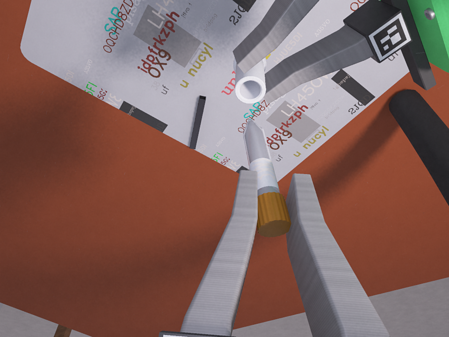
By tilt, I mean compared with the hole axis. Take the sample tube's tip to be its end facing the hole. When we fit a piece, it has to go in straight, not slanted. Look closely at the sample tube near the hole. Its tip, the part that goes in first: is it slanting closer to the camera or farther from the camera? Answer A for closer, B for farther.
A

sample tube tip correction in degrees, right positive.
8

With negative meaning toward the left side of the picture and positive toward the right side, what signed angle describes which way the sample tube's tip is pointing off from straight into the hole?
-8°

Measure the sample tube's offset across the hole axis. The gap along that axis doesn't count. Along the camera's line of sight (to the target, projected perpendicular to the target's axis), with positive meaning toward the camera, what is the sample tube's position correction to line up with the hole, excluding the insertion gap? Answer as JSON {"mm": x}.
{"mm": 2.6}

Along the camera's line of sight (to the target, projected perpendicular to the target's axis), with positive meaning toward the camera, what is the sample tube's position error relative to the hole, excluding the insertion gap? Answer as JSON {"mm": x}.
{"mm": -2.6}
